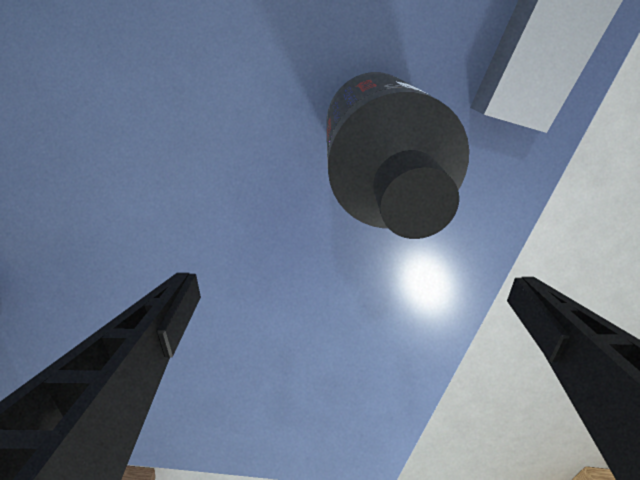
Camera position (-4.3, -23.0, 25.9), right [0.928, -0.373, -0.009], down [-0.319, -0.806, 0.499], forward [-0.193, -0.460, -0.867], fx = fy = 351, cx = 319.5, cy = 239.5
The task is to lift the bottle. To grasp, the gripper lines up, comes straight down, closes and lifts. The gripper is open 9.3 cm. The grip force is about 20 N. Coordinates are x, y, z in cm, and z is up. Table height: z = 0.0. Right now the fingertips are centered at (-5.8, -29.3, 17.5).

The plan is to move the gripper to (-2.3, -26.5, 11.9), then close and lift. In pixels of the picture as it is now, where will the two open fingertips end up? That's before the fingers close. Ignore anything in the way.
(285, 112) and (530, 115)

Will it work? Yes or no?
No

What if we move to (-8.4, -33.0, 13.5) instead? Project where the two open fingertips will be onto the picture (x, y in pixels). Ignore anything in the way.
(220, 307) and (422, 310)

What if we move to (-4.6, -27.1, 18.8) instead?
(179, 233) and (582, 237)

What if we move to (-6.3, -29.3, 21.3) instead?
(122, 404) and (570, 410)

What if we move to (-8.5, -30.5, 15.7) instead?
(168, 300) and (418, 303)
